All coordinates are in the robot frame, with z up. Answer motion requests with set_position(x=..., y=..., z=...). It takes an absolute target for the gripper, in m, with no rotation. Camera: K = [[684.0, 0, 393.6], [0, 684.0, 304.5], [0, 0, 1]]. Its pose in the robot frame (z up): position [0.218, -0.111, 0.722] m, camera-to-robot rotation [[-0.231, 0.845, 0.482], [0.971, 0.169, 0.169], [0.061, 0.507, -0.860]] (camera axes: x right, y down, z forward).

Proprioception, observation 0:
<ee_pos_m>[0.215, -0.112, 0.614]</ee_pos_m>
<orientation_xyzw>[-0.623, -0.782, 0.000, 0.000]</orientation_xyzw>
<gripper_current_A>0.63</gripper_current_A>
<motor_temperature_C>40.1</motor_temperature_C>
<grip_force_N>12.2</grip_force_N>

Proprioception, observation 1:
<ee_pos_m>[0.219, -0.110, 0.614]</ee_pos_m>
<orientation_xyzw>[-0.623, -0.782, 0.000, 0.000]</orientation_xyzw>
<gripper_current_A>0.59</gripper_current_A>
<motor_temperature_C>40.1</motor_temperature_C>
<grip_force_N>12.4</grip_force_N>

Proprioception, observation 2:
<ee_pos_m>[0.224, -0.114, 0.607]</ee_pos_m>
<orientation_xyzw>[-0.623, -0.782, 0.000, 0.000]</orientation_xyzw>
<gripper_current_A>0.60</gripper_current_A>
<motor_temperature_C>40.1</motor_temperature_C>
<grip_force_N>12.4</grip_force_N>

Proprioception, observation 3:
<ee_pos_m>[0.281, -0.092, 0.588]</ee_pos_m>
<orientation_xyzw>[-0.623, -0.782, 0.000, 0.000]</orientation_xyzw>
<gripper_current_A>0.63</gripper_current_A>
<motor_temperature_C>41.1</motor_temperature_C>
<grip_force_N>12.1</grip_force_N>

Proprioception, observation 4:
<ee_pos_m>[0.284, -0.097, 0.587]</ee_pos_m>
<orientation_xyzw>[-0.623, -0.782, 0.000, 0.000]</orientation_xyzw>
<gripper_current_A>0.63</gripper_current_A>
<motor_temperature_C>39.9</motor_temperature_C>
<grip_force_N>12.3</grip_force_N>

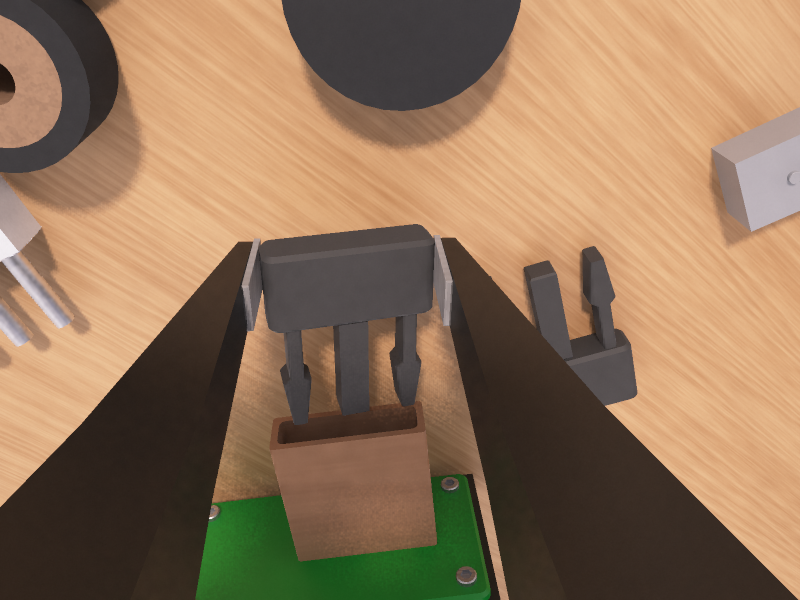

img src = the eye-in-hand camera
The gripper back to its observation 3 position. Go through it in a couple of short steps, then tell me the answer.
Now at [0.284, -0.097, 0.587]
Move by [-0.003, 0.005, 0.001]
x: 0.284 - 0.003 = 0.281
y: -0.097 + 0.005 = -0.092
z: 0.587 + 0.001 = 0.588
Final answer: set_position(x=0.281, y=-0.092, z=0.588)
